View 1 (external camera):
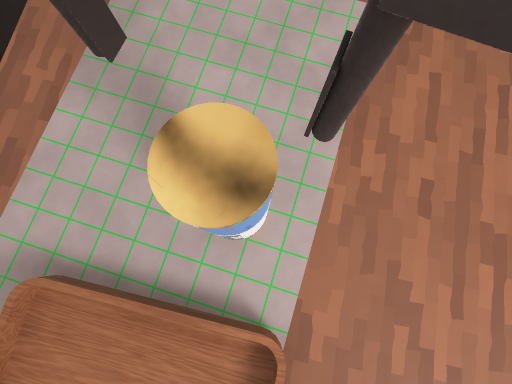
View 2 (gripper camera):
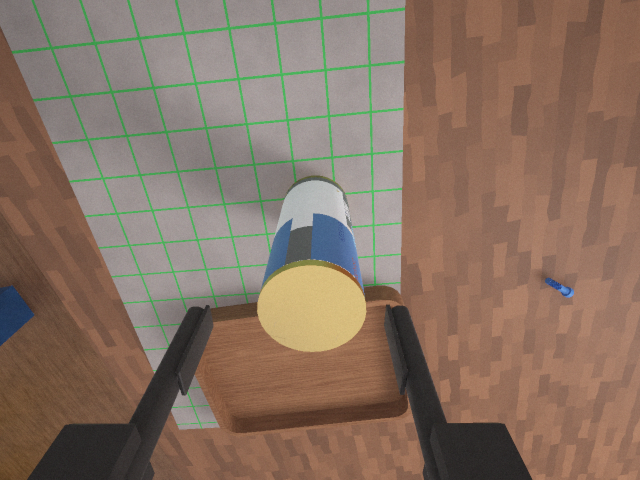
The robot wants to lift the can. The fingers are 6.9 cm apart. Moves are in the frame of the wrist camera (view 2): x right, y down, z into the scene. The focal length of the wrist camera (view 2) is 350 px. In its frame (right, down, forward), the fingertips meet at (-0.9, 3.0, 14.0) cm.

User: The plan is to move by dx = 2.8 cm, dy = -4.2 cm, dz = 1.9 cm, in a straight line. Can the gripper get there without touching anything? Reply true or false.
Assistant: true
